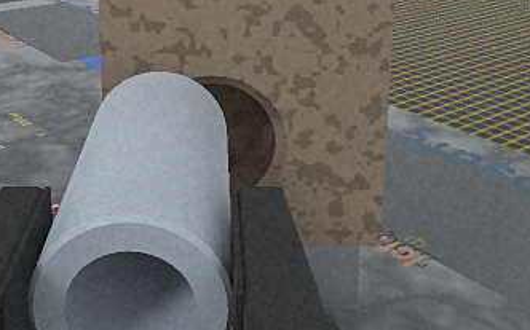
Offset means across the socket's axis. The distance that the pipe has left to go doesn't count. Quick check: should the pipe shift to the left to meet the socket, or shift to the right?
It should shift to the right.

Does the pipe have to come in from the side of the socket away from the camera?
No

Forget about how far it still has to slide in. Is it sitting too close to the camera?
Yes

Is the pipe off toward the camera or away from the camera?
toward the camera
